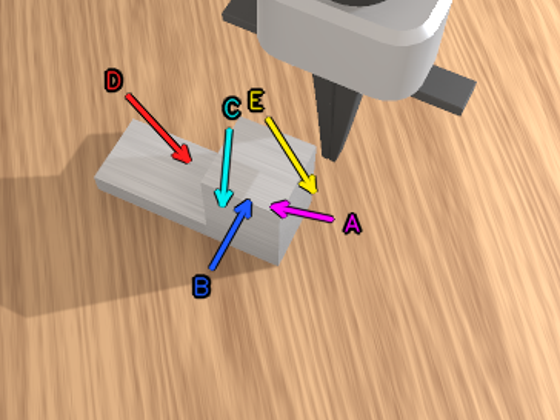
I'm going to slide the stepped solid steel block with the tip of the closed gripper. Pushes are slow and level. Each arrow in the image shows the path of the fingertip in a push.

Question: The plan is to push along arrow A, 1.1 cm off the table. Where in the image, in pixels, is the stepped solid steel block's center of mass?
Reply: (234, 188)

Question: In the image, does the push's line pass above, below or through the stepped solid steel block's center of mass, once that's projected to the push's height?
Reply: Through it

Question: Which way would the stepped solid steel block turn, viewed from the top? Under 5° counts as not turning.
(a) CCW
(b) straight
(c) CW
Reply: b
